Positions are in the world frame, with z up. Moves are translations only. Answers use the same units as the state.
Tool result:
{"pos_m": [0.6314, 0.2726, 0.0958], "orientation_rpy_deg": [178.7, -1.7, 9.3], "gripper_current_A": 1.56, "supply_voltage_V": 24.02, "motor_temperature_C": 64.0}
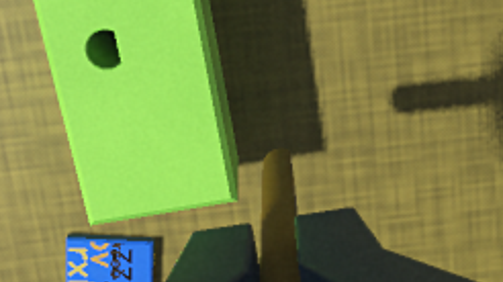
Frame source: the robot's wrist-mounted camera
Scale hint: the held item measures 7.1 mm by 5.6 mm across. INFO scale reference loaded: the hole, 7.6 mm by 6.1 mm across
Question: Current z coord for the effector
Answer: 0.0958 m
